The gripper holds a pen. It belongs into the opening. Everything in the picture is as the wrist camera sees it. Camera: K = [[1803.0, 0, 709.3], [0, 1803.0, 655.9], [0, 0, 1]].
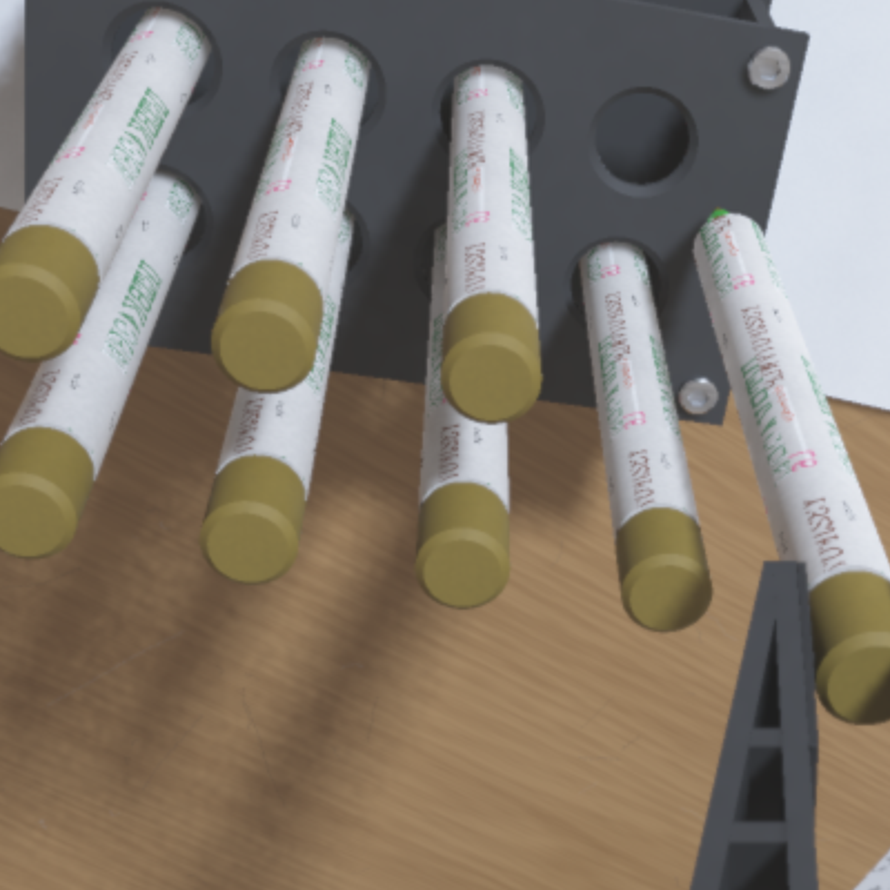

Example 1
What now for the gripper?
Move the pen 0.0083 m to the left and 0.0127 m toward the viewer. Then slide it straight in.
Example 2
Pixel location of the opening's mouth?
(643,142)
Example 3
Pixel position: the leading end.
(716,210)
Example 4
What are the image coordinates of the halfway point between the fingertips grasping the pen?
(859,614)
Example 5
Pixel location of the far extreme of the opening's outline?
(655,187)
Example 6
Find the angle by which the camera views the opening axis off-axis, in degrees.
18°
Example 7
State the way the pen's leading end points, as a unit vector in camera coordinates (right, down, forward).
[-0.11, -0.54, 0.83]
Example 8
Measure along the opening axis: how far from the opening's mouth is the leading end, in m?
0.0032 m
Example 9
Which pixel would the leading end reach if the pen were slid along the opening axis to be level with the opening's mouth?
(714,203)
